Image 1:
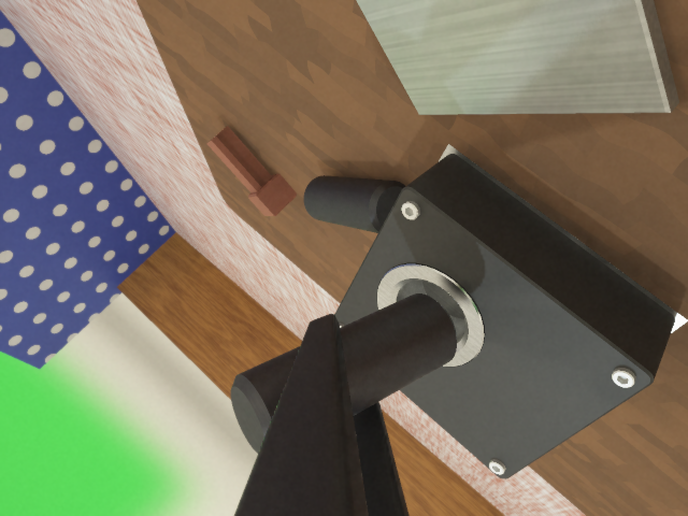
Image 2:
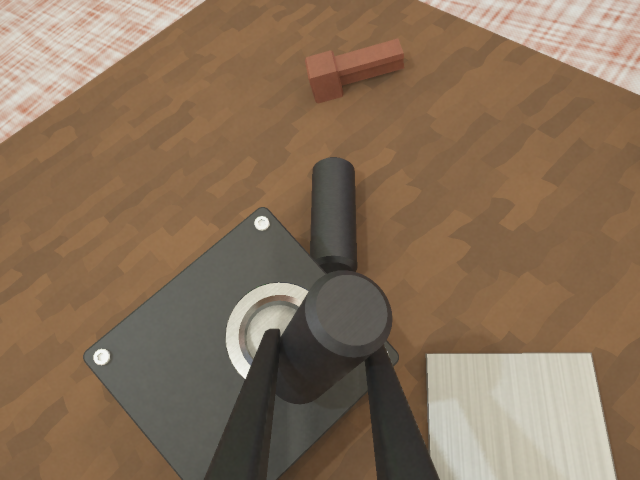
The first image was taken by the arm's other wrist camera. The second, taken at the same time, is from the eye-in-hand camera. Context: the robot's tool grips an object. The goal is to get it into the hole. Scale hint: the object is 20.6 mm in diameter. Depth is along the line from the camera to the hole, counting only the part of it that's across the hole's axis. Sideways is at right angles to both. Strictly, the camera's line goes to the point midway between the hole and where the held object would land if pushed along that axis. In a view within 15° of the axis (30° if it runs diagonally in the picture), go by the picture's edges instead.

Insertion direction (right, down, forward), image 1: [0.58, -0.47, 0.66]
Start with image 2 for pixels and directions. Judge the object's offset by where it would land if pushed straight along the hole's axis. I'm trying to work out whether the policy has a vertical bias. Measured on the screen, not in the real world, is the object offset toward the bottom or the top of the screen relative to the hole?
Bottom
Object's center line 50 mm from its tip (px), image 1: (276, 406)
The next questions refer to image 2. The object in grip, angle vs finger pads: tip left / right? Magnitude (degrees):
Left, 15 degrees
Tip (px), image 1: (434, 326)
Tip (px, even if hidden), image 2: (297, 371)
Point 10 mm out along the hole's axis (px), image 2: (280, 334)
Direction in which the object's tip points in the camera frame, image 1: [0.81, -0.31, 0.50]
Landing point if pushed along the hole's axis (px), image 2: (295, 370)
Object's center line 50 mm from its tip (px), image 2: (342, 319)
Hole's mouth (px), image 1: (426, 317)
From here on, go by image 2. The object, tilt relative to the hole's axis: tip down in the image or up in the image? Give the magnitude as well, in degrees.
Down, 15 degrees
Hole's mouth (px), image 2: (279, 335)
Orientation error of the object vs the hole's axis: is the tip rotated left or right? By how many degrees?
Left, 10 degrees
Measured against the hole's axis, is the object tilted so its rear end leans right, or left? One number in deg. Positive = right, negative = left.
+10
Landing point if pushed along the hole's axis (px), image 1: (454, 302)
